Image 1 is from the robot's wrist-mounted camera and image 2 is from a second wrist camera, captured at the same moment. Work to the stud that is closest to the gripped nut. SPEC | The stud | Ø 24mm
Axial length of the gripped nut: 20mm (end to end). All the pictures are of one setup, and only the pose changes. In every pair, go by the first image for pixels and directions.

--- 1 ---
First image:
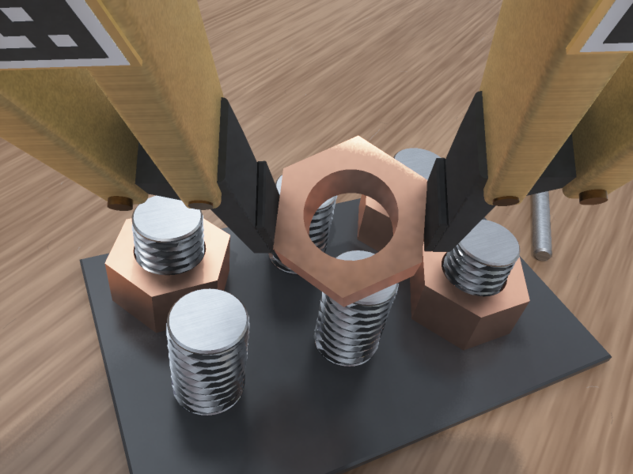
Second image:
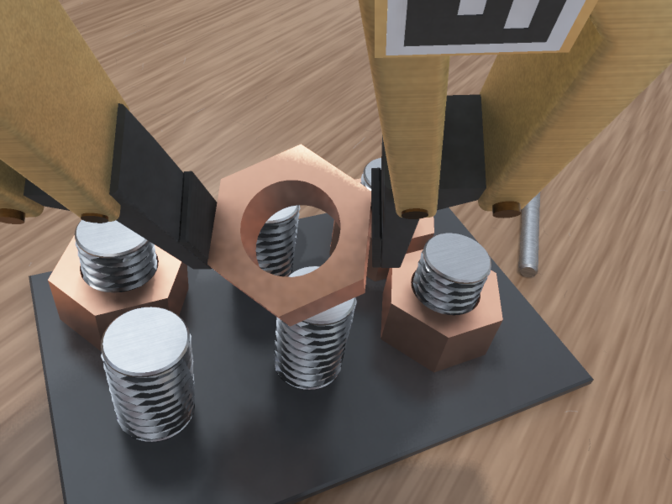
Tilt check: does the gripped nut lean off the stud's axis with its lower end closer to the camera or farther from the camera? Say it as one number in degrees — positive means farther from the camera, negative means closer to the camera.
33
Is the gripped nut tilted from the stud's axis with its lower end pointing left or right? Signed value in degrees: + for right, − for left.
2
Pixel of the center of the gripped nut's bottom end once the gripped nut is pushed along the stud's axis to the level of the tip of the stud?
(341, 273)
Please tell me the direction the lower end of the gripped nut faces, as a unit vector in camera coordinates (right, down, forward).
[0.06, 0.24, 0.97]

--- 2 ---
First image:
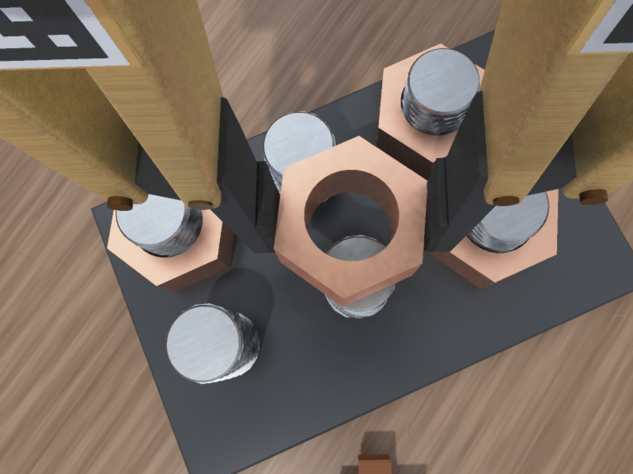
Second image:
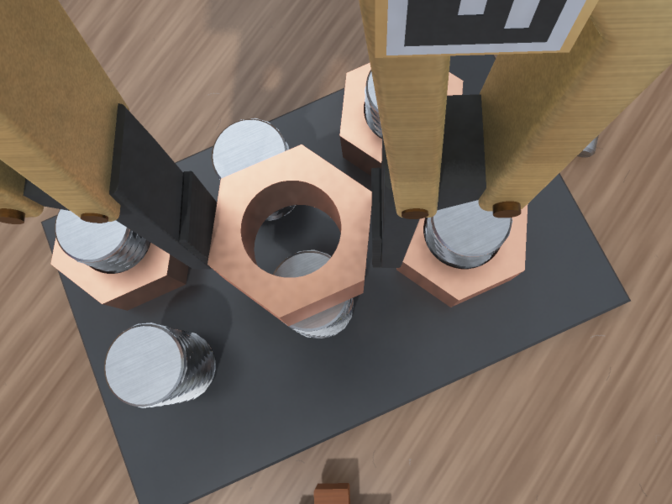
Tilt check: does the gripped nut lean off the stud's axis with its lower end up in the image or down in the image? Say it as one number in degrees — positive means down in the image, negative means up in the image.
2
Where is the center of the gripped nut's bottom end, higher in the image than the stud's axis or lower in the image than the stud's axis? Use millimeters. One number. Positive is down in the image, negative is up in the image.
-11.4
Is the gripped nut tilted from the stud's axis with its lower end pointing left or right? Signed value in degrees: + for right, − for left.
-2
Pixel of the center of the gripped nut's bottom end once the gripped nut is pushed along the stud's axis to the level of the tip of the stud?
(349, 235)
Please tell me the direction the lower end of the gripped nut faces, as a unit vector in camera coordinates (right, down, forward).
[0.03, 0.22, 0.97]

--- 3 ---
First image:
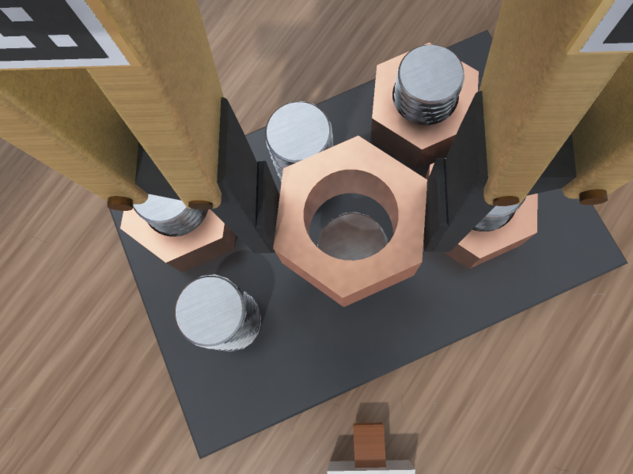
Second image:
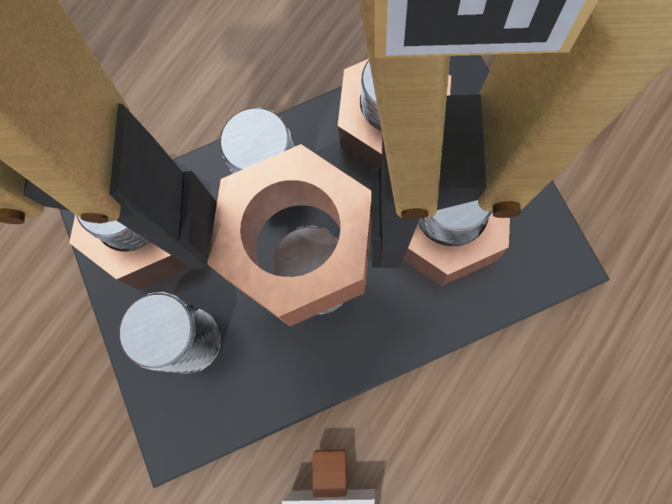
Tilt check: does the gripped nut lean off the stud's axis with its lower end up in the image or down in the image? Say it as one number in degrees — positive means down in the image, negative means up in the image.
0
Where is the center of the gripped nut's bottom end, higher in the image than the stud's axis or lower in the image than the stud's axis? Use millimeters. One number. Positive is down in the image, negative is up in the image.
0.1
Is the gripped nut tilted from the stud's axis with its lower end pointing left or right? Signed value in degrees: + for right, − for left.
0
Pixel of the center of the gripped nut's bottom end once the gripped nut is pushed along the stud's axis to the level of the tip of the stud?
(351, 246)
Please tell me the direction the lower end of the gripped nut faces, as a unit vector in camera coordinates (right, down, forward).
[0.06, 0.24, 0.97]
